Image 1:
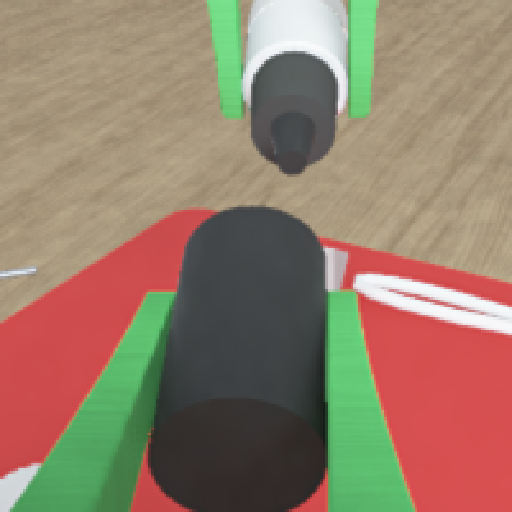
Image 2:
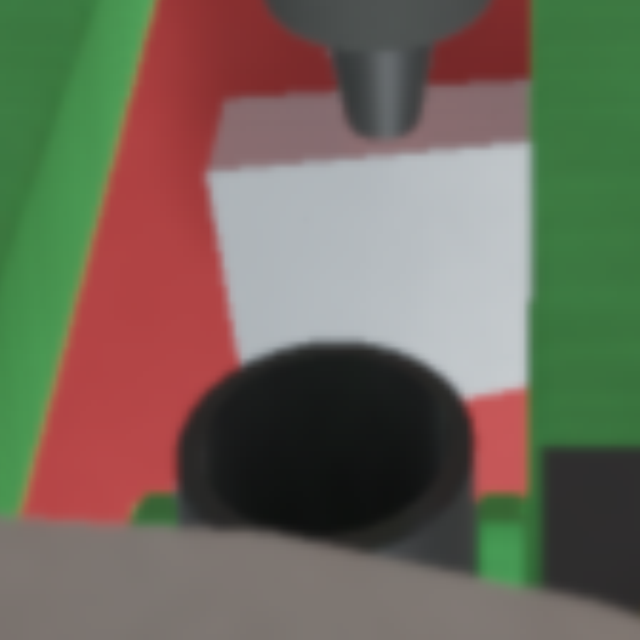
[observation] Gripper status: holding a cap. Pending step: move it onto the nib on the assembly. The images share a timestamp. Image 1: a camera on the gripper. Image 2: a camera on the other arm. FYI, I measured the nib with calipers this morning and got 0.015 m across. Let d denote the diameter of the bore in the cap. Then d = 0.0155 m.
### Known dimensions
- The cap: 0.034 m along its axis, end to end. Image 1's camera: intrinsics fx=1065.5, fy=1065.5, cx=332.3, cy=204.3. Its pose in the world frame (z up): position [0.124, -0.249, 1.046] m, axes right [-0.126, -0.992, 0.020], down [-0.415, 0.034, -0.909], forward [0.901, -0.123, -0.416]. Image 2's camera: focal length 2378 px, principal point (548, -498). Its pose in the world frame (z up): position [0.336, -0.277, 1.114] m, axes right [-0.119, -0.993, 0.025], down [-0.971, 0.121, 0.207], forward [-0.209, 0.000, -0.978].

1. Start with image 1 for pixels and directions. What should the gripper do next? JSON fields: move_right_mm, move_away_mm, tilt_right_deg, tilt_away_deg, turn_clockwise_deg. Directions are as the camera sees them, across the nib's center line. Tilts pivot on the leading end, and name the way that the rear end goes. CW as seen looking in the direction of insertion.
{"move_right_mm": 4.3, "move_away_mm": -0.5, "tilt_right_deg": 0, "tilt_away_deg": 0, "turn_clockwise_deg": 0}
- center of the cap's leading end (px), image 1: (254, 263)
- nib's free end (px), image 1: (291, 163)
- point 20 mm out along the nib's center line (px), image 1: (288, 241)
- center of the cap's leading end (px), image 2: (325, 441)
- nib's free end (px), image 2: (383, 117)
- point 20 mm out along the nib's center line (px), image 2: (391, 385)
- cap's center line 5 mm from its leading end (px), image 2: (328, 502)
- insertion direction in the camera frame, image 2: [0.00, -0.93, -0.37]
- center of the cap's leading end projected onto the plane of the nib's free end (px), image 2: (311, 115)
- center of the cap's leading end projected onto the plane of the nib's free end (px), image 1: (263, 164)
